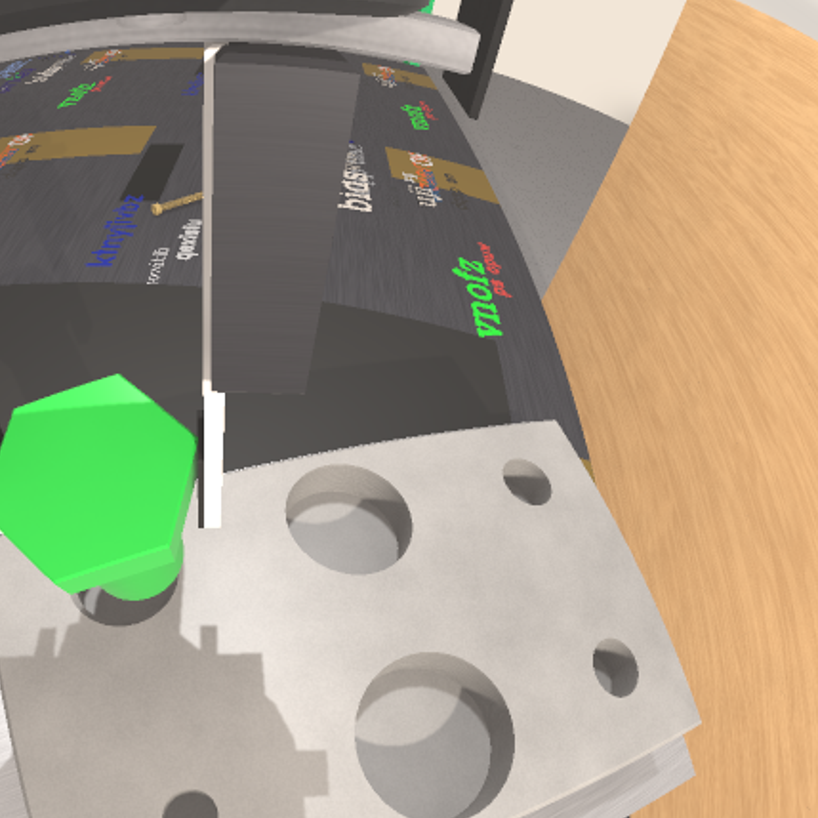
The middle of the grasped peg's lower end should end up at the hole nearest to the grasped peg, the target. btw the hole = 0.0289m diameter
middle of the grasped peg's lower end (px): (135, 552)
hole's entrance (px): (122, 573)
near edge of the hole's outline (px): (134, 617)
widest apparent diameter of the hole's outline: 99 px
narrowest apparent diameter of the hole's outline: 87 px
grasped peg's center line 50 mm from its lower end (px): (100, 496)
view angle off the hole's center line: 27.4°
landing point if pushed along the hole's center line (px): (136, 559)
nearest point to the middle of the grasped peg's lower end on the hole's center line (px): (120, 566)
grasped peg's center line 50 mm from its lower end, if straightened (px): (108, 442)

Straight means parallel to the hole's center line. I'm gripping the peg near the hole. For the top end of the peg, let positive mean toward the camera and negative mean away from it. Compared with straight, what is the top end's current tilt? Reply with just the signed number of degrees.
13.8

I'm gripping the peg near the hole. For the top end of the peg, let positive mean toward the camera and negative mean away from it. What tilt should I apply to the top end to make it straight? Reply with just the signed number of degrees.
-13.8

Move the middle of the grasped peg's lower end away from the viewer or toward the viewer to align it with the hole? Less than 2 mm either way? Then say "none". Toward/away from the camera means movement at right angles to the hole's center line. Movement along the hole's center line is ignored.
toward

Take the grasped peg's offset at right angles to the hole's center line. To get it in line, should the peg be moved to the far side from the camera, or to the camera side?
To the camera side, 3.2 mm.

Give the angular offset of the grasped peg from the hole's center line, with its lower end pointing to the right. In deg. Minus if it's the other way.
5.2

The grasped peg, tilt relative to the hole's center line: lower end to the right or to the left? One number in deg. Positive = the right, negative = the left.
5.2

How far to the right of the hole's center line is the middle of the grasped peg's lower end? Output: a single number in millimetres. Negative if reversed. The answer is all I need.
5.2

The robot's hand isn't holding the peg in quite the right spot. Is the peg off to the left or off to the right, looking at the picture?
It's off to the right.
